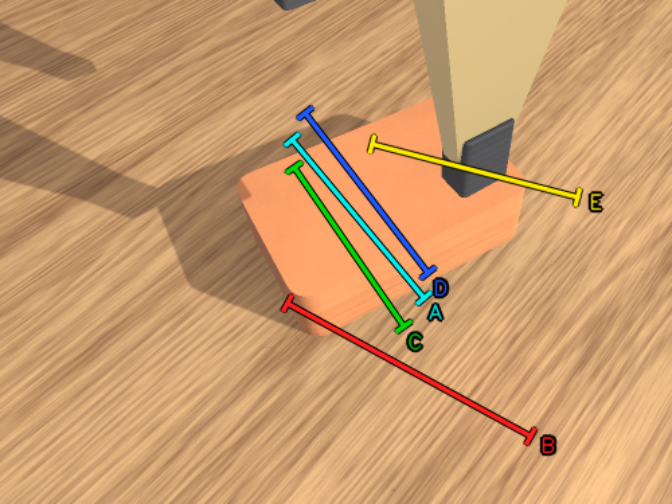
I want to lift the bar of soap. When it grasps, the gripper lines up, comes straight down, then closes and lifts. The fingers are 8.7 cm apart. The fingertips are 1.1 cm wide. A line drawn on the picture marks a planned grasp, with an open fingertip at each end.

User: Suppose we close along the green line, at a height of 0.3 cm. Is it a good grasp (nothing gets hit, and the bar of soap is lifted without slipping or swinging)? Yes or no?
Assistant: Yes
